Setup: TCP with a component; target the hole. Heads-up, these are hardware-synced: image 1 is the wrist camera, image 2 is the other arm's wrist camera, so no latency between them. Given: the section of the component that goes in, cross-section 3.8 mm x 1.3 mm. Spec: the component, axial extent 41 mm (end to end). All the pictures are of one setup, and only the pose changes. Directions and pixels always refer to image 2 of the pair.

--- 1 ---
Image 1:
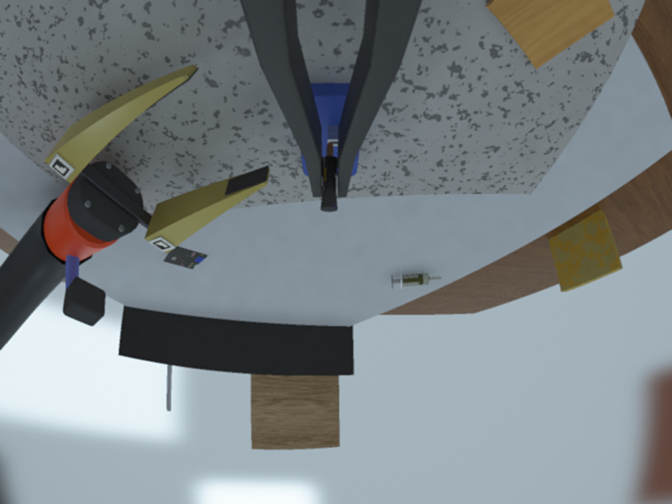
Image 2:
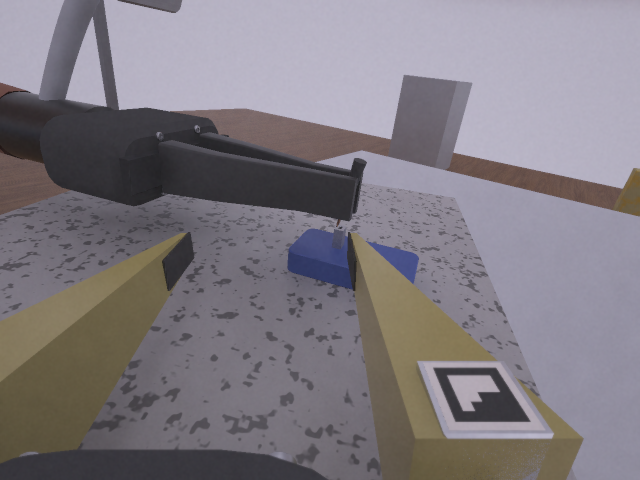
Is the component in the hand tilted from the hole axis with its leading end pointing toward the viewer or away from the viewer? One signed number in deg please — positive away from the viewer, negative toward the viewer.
3.1
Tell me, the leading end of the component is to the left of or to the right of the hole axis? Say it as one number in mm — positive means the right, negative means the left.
-2.1
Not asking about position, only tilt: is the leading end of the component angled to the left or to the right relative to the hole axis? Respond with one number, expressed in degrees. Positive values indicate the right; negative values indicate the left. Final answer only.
-10.4
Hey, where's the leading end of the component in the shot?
(337, 226)
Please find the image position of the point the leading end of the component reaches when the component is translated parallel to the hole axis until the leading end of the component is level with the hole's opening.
(336, 228)
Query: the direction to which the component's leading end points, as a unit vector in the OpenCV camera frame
[-0.28, 0.82, 0.50]

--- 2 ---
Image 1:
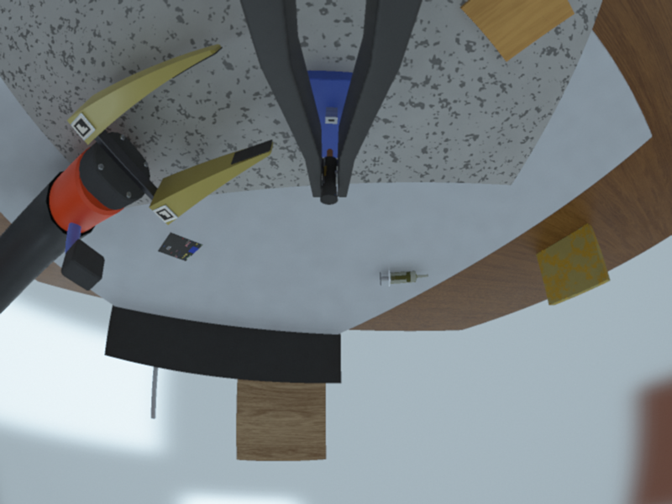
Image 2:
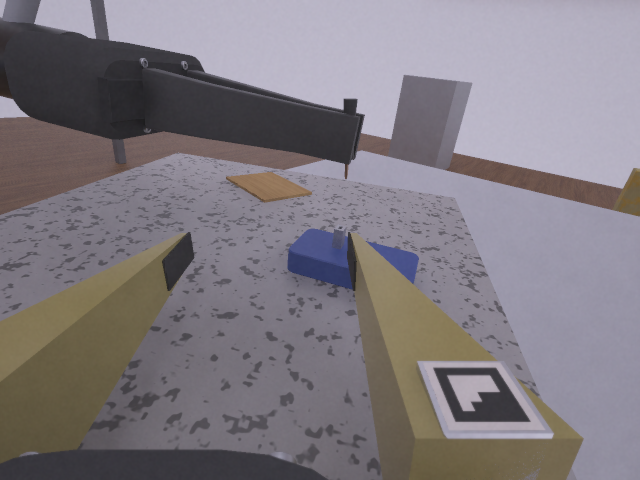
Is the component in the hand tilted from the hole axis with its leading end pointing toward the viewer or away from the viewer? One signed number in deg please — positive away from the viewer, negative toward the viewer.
-0.5
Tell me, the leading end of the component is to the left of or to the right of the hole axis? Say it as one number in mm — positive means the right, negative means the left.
-0.9
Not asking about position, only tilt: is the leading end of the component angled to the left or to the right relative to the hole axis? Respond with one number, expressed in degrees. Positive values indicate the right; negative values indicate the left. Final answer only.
5.0
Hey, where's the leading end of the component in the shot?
(346, 178)
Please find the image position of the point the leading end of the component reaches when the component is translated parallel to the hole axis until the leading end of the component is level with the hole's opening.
(338, 227)
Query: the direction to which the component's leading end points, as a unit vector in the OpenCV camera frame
[-0.02, 0.90, 0.44]

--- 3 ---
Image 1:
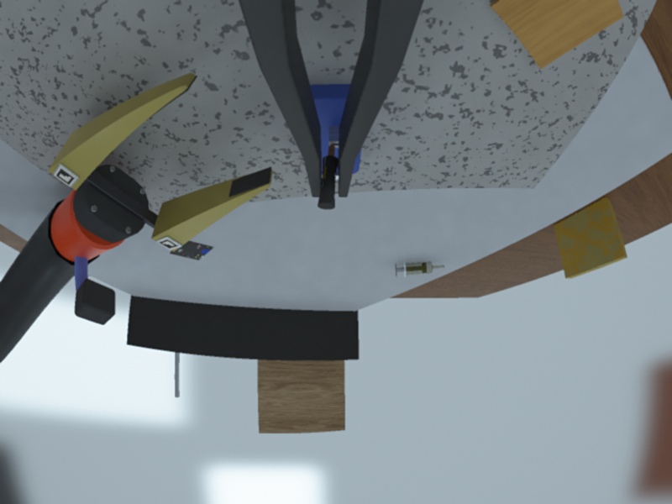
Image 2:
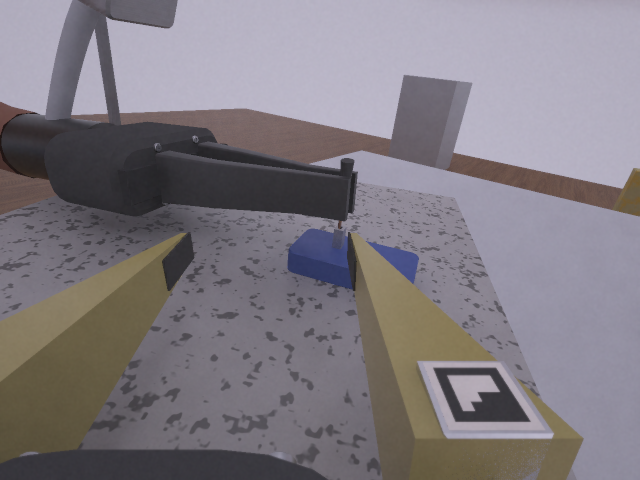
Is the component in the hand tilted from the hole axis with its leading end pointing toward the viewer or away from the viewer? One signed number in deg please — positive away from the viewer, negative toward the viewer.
4.3
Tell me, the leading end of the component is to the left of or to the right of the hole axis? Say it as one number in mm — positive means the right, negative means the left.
-0.7
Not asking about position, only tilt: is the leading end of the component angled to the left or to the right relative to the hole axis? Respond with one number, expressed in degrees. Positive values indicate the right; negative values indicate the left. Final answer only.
1.1
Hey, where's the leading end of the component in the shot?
(339, 228)
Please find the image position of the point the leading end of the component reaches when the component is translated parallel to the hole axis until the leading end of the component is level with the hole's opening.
(339, 228)
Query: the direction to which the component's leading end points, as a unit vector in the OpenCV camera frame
[-0.08, 0.85, 0.52]

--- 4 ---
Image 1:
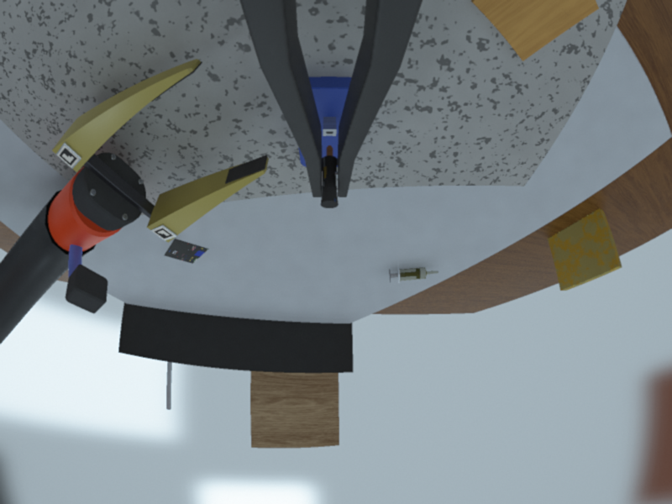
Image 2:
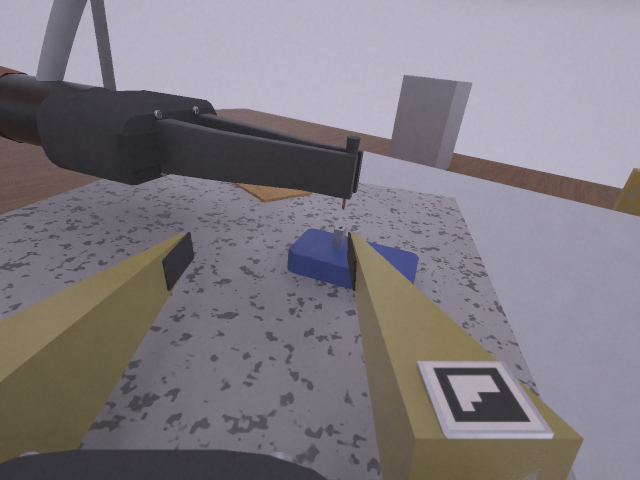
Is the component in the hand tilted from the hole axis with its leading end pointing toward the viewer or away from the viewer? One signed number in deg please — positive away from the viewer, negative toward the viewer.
0.0
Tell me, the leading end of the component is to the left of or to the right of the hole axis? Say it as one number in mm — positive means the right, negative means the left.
0.0
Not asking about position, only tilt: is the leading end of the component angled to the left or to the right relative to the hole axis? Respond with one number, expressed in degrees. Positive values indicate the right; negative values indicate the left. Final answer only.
0.0
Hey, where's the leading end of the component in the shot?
(343, 209)
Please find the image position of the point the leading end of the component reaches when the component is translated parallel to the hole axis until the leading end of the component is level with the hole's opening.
(340, 227)
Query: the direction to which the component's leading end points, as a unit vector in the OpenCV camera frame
[-0.10, 0.88, 0.45]

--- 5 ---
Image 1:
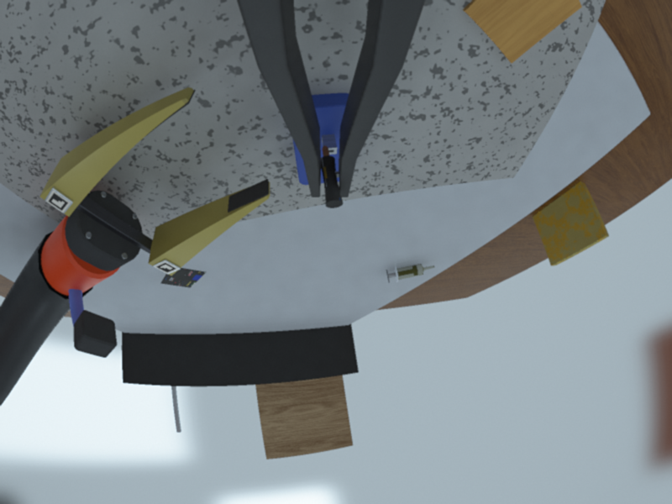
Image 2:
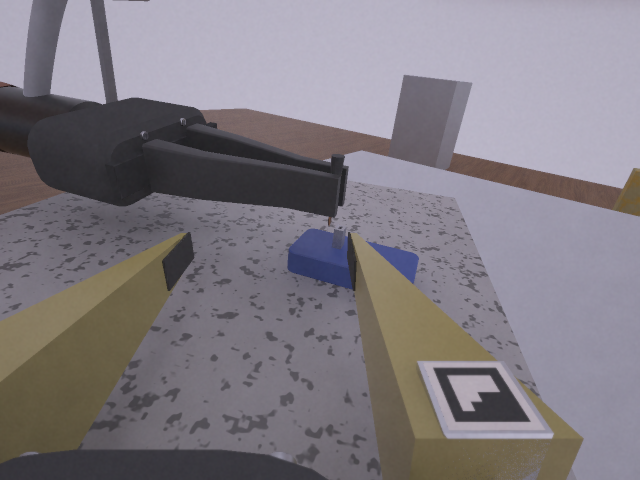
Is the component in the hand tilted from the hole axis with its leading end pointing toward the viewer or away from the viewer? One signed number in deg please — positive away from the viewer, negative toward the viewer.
0.0
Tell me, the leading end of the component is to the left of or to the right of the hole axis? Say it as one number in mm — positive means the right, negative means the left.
-6.8
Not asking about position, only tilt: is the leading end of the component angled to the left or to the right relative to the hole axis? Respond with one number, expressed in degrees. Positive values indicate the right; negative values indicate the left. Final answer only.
0.0
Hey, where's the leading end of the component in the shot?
(329, 225)
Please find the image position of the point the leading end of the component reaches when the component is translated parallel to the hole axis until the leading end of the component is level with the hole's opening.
(328, 227)
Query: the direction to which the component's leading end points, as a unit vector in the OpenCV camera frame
[-0.10, 0.88, 0.45]
